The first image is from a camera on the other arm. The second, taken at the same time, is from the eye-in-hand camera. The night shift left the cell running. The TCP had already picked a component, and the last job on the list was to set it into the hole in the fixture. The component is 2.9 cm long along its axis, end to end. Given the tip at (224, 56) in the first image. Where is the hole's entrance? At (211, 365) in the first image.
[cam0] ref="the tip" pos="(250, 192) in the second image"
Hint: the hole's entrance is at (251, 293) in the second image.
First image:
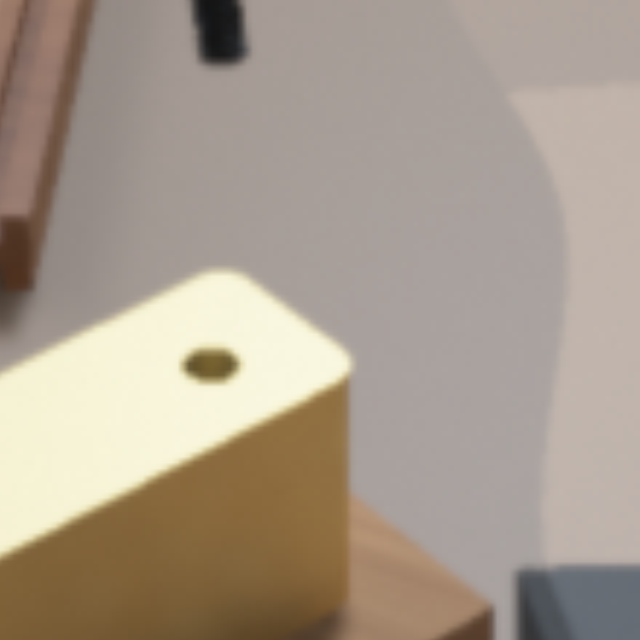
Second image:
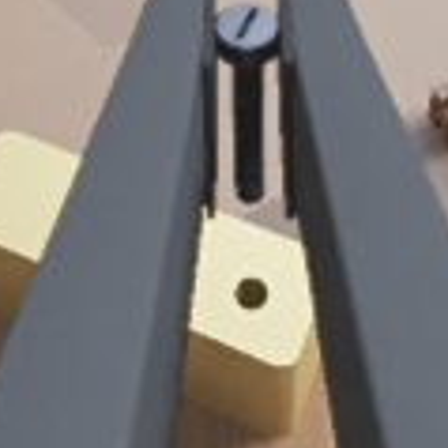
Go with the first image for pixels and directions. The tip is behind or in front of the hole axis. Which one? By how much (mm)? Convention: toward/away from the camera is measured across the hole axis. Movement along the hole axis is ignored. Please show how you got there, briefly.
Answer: The first image: tip at (224, 56), hole at (211, 365)
The second image: tip at (250, 192), hole at (251, 293)
Let g be the gap along the axis, d the offset away from the first image's camera, and s the offset to the right in the first image
s ≈ 1.7 mm
In the first image it looks 22.9 mm out along the axis: 0.78 g + 0.62 d = 22.9
In the second image it looks 0.1 mm across the axis (right is positive): 0.87 d + 0.49 s = 0.1
Solving: g = 30.0 mm, d = -0.8 mm
So: in front, 0.8 mm

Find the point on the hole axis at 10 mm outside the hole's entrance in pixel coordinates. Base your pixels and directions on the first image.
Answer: (208, 264)

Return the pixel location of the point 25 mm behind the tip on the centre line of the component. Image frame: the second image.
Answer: (247, 49)

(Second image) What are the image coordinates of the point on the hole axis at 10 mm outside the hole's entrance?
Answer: (250, 258)

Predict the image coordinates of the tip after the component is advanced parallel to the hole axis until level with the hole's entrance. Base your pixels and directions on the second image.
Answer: (252, 307)

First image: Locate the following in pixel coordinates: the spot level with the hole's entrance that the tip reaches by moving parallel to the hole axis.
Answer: (233, 371)
